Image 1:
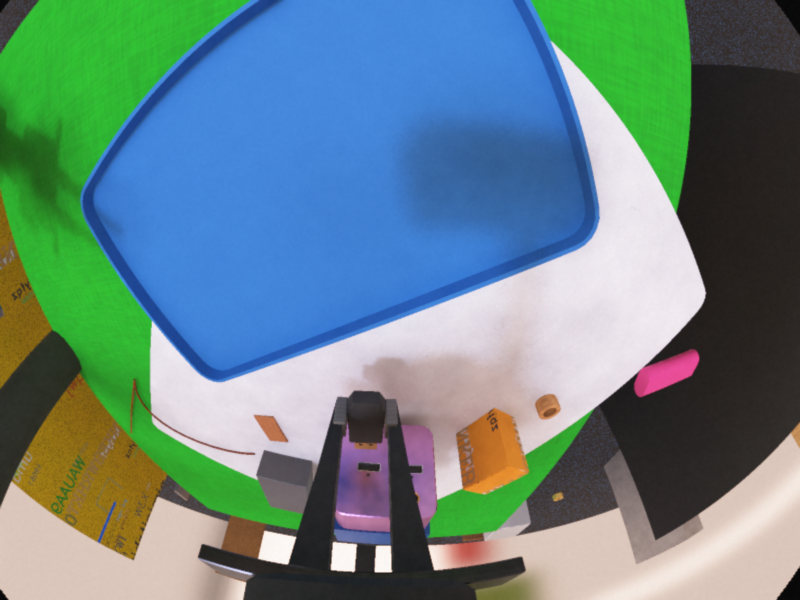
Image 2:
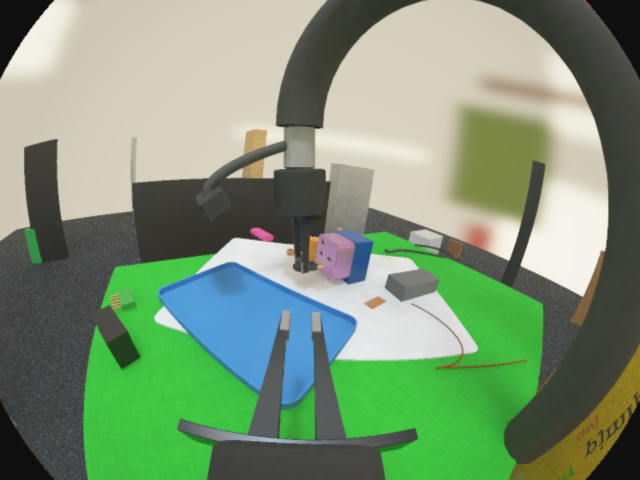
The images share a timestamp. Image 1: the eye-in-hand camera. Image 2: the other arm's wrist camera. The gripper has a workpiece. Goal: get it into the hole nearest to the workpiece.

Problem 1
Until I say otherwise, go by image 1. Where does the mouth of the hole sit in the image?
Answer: x=368, y=466
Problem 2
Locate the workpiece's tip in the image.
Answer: x=365, y=445
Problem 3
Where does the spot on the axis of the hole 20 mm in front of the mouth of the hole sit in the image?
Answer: x=369, y=450
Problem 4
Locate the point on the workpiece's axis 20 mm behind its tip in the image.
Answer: x=366, y=427
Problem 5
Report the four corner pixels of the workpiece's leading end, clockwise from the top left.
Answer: x=355, y=441, x=376, y=442, x=376, y=449, x=354, y=448
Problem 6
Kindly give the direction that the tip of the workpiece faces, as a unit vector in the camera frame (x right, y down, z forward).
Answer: [-0.07, 0.82, 0.57]
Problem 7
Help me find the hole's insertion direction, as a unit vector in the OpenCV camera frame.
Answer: [-0.07, 0.84, 0.54]
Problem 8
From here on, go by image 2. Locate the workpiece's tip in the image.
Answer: x=321, y=264
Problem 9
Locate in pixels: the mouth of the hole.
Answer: x=328, y=259
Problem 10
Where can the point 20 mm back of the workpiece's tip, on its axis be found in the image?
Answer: x=310, y=265
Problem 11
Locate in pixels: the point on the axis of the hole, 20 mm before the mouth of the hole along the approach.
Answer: x=317, y=260
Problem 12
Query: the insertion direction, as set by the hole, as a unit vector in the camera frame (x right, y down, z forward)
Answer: [0.86, -0.07, 0.51]
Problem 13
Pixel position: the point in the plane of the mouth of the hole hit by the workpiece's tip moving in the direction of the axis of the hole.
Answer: x=329, y=263
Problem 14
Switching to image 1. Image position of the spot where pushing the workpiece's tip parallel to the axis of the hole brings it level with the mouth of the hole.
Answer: x=365, y=456
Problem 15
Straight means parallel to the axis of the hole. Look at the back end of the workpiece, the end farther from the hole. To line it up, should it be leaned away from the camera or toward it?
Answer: Away
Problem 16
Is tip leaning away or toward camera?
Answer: away
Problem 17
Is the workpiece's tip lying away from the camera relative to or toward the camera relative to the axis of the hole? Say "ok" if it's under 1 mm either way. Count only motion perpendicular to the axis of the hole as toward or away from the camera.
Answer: away
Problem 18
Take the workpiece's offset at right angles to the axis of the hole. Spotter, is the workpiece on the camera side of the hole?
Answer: No
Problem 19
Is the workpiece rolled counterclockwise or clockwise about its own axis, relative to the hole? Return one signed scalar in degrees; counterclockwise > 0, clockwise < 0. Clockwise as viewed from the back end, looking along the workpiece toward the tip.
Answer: 3
